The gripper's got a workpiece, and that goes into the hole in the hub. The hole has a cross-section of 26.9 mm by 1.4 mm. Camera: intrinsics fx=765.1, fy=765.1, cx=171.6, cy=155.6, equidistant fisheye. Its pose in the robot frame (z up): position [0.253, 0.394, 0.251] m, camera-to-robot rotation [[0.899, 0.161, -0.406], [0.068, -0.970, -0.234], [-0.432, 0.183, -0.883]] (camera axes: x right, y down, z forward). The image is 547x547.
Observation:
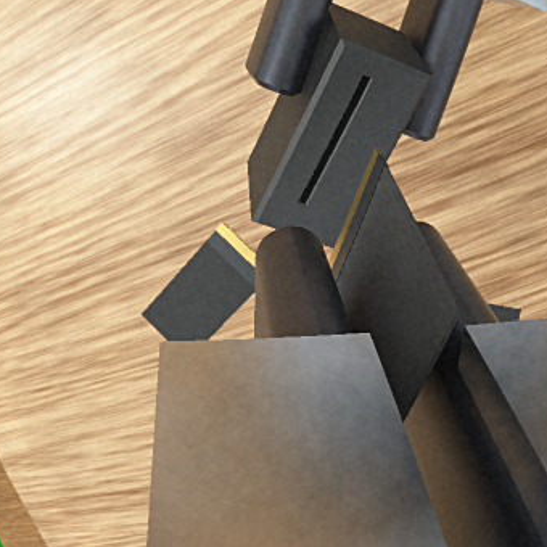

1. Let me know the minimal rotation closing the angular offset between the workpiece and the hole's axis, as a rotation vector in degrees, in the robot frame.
[11, 4, -3]

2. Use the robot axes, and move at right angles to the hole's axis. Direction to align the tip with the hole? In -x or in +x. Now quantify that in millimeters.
0.4 mm -x

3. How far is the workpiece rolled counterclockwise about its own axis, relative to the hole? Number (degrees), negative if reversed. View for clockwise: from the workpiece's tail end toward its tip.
4

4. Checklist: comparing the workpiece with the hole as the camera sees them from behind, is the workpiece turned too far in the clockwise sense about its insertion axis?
No

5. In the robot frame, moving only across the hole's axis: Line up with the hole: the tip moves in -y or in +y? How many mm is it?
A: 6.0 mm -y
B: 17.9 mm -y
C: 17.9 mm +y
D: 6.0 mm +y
D

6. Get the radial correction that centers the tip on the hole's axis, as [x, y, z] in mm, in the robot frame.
[-0.4, 6.0, 1.9]

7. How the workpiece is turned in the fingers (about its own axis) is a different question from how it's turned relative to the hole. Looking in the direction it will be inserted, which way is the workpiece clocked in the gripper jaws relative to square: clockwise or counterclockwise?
Clockwise

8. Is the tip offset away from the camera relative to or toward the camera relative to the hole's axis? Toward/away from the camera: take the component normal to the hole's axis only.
Away

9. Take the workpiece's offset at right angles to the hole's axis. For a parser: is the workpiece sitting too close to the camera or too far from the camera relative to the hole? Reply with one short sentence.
It is too far from the camera.

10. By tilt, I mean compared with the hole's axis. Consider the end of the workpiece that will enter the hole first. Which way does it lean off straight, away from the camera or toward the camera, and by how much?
Away from the camera, 12°

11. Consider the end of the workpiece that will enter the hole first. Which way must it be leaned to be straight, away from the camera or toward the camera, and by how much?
Toward the camera, 12°
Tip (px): (347, 221)
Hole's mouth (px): (334, 143)
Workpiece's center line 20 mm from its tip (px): (361, 273)
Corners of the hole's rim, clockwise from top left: (364, 76), (371, 78), (305, 204), (298, 202)
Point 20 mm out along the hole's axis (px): (351, 201)
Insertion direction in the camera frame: [0.05, -0.47, 0.88]
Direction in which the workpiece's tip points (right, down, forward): [0.11, -0.28, 0.95]
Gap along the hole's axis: 15.8 mm
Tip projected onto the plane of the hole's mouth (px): (335, 174)
